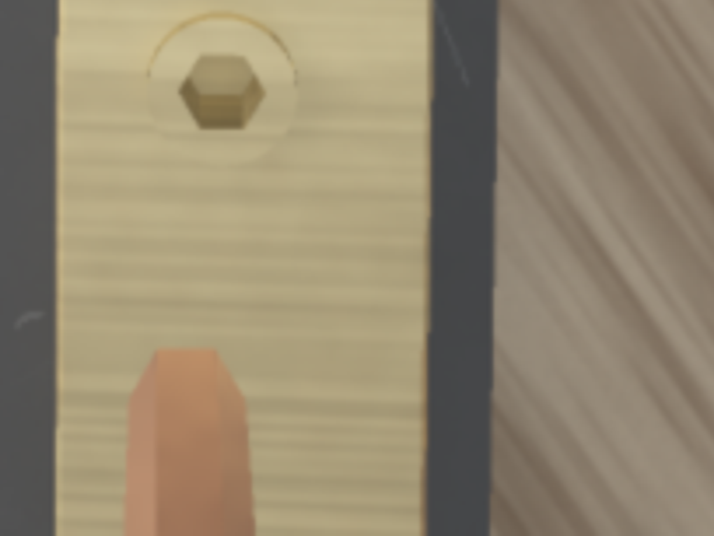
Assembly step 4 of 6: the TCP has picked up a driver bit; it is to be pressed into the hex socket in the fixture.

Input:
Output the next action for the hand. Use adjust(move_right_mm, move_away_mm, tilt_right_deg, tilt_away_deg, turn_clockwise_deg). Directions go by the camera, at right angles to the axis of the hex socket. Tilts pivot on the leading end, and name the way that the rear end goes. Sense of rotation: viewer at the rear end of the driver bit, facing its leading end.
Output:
adjust(1.9, -0.8, -1, 1, 2)
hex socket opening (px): (222, 92)
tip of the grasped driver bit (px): (186, 395)
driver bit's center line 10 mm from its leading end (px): (189, 523)
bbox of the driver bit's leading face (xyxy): [132, 346, 241, 444]
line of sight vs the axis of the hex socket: 19°
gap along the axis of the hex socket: 35 mm
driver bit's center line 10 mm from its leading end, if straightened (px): (186, 527)
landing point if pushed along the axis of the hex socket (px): (188, 105)
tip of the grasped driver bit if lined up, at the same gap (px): (233, 378)
